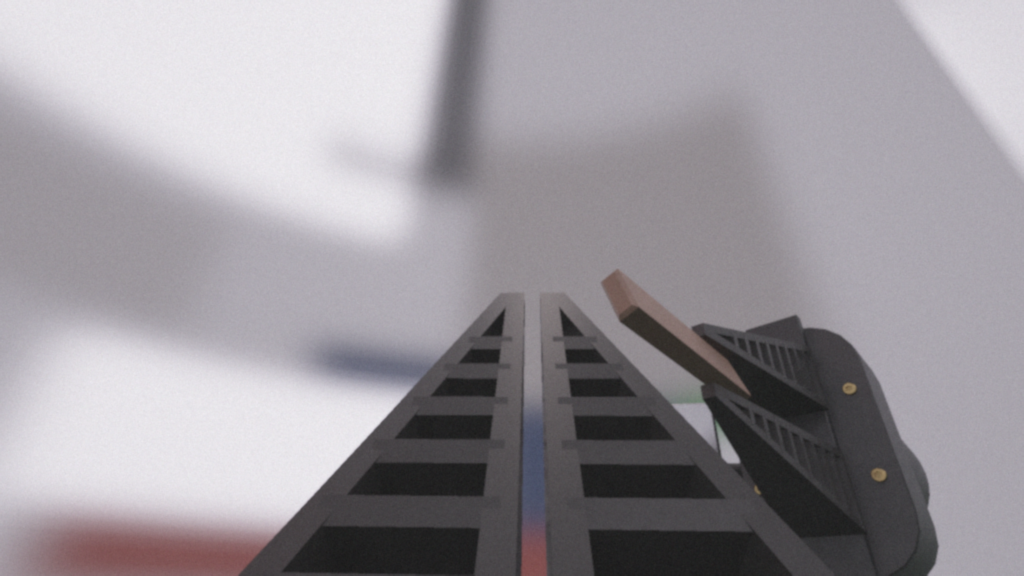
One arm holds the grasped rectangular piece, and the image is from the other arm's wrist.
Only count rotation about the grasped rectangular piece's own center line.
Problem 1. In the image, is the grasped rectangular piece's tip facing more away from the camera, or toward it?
Toward

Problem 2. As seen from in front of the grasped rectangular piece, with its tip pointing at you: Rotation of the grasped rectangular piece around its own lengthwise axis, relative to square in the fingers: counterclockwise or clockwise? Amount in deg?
Counterclockwise, 20.0°

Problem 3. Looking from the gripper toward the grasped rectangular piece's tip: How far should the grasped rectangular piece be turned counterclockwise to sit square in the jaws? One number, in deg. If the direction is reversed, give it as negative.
20.0

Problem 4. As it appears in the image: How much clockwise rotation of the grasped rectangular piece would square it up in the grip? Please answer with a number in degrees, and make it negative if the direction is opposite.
20.0
